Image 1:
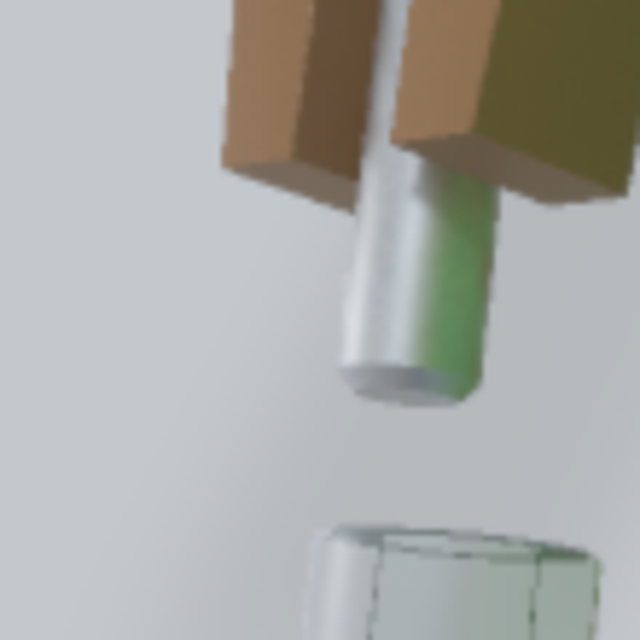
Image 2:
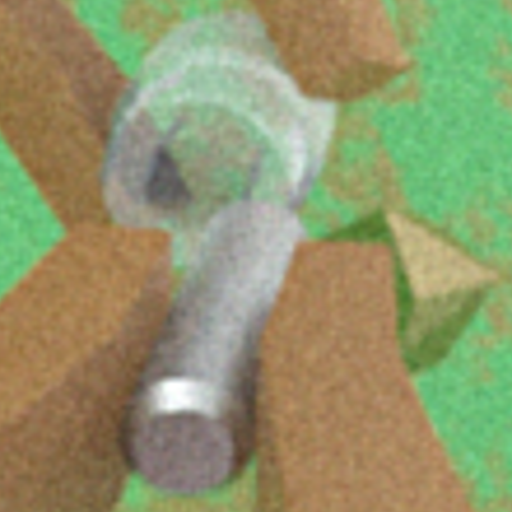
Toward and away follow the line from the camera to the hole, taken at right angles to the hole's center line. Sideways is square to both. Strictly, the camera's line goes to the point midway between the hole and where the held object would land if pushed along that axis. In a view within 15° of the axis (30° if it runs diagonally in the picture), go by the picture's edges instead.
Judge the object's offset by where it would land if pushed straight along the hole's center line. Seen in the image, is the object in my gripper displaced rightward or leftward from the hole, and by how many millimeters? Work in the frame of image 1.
Leftward, 4.6 mm
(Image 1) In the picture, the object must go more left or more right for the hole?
More right
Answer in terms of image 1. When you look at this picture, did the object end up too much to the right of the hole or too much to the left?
left
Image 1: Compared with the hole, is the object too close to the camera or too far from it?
Too far
